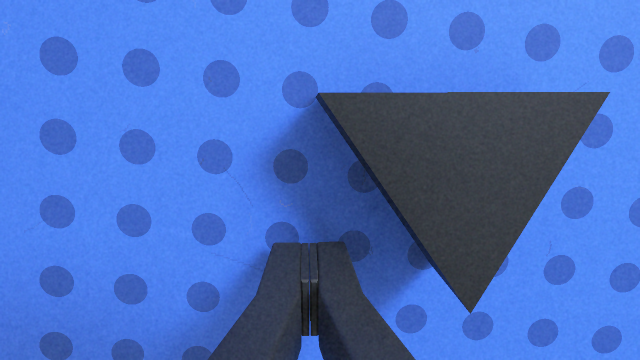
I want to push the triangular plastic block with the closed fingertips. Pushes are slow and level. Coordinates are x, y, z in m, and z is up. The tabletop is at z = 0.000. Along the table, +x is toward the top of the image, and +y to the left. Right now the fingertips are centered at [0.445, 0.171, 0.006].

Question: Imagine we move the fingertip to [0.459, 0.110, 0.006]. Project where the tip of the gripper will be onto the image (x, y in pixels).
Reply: [512, 220]

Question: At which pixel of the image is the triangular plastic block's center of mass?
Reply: [443, 162]

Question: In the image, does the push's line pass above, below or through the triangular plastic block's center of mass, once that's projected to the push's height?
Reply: Below it

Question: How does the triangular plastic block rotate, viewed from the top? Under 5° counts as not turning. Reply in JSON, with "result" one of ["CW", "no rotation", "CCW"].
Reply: {"result": "CCW"}
